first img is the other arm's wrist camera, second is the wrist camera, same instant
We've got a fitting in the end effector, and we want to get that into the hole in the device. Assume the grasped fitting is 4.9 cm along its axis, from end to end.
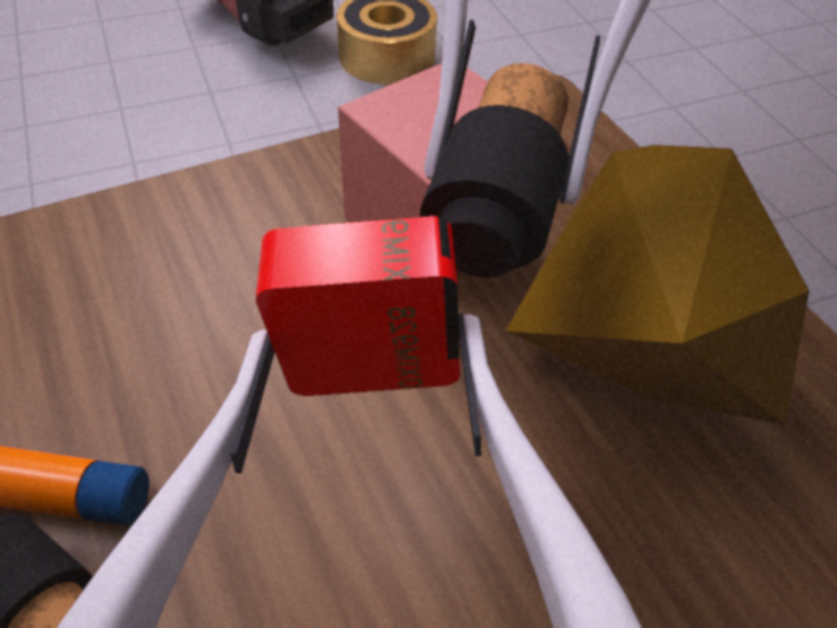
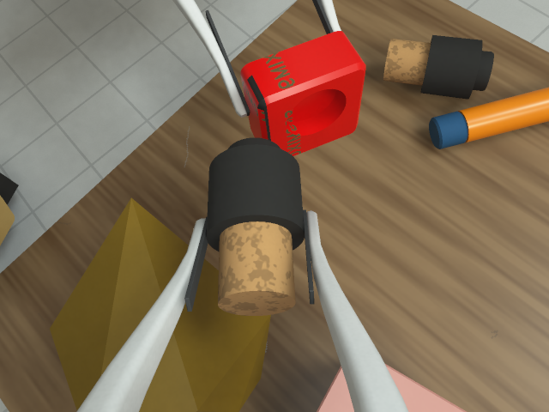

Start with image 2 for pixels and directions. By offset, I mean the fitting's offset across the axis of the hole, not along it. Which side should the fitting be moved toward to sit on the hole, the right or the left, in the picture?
right
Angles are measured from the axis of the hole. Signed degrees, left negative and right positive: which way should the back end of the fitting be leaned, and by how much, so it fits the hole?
+19°
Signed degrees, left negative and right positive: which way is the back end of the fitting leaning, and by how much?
-19°
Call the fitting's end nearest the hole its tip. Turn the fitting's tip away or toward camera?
toward
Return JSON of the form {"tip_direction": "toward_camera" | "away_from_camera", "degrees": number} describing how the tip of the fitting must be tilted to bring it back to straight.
{"tip_direction": "toward_camera", "degrees": 8}
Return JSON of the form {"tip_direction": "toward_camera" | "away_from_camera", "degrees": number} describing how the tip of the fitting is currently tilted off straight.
{"tip_direction": "away_from_camera", "degrees": 8}
